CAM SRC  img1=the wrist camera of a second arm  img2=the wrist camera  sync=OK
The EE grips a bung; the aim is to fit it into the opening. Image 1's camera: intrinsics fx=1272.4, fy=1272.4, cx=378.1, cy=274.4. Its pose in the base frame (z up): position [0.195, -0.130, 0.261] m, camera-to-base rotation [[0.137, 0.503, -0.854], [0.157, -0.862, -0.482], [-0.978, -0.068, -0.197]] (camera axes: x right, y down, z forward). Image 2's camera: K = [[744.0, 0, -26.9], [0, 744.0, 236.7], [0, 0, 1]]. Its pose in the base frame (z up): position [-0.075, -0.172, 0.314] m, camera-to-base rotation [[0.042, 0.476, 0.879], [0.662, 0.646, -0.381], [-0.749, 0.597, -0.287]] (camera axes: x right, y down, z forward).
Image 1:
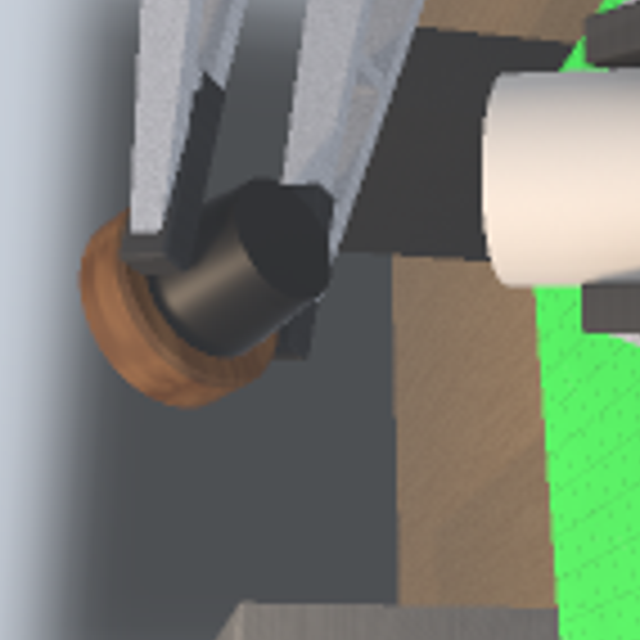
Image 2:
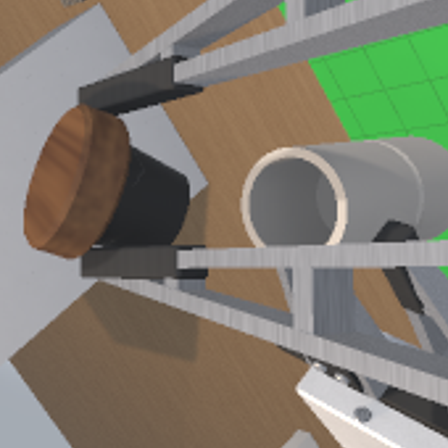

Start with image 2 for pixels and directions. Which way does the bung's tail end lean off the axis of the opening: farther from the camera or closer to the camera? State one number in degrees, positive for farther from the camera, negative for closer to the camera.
15

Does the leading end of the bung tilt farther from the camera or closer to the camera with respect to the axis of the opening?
Closer

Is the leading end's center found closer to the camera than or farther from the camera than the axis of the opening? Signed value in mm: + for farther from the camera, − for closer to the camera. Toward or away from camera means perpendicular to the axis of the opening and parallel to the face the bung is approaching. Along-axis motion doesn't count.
6.4

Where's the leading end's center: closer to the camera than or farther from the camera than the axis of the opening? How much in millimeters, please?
Farther, 6.4 mm

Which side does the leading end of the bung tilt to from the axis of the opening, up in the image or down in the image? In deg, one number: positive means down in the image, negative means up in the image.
25

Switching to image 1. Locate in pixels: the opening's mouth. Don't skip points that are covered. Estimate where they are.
(508, 180)

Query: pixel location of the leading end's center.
(284, 238)

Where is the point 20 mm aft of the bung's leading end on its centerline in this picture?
(183, 299)

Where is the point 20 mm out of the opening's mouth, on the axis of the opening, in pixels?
(352, 183)

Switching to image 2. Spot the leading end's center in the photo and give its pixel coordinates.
(165, 214)

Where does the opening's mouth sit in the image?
(290, 208)

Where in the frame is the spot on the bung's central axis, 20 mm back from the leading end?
(73, 182)

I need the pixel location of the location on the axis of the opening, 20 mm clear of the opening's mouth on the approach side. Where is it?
(224, 218)

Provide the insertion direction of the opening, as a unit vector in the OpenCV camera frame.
[0.86, -0.12, 0.49]

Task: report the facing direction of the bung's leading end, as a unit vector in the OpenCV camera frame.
[0.93, 0.30, 0.22]

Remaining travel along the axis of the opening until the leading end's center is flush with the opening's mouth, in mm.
29.0 mm

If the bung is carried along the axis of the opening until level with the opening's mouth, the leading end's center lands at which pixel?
(263, 200)

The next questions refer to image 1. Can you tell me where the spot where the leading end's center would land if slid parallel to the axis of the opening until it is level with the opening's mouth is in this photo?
(506, 236)
